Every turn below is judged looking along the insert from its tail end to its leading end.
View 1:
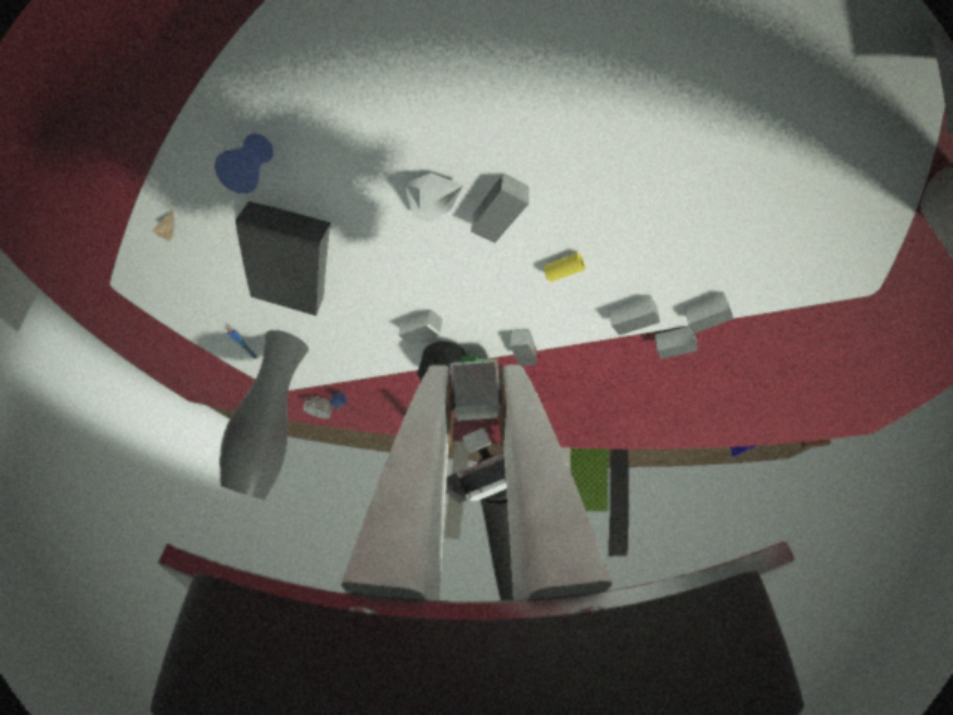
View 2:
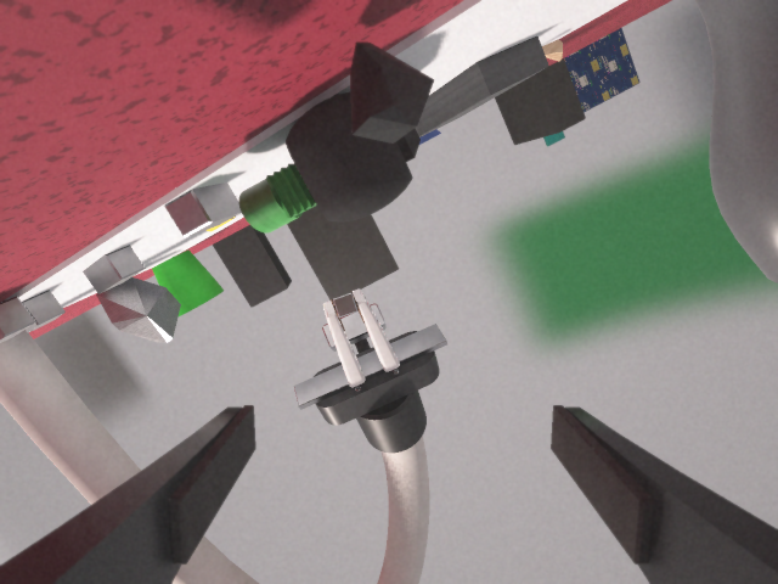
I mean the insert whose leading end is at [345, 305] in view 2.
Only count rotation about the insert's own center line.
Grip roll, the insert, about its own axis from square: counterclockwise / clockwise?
Counterclockwise
